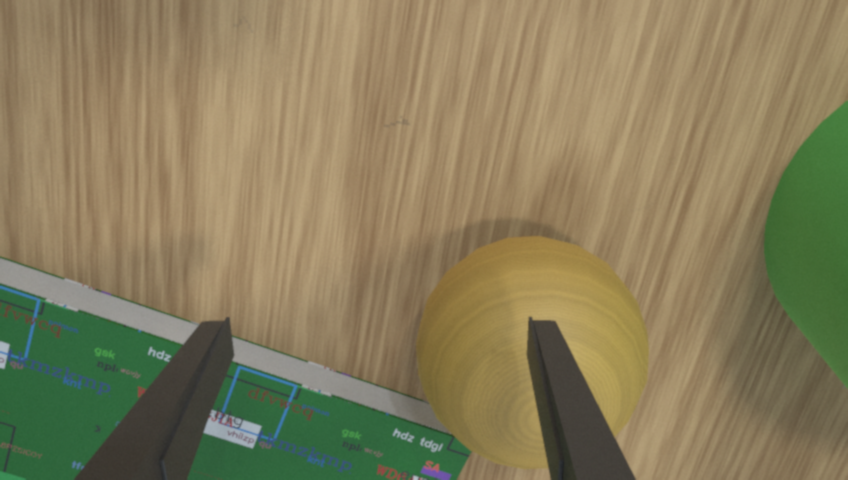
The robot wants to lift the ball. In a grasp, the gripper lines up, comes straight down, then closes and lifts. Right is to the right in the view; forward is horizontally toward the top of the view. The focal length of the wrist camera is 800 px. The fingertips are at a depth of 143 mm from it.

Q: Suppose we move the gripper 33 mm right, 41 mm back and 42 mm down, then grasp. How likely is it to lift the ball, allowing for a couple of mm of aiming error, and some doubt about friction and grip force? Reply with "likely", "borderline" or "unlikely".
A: borderline
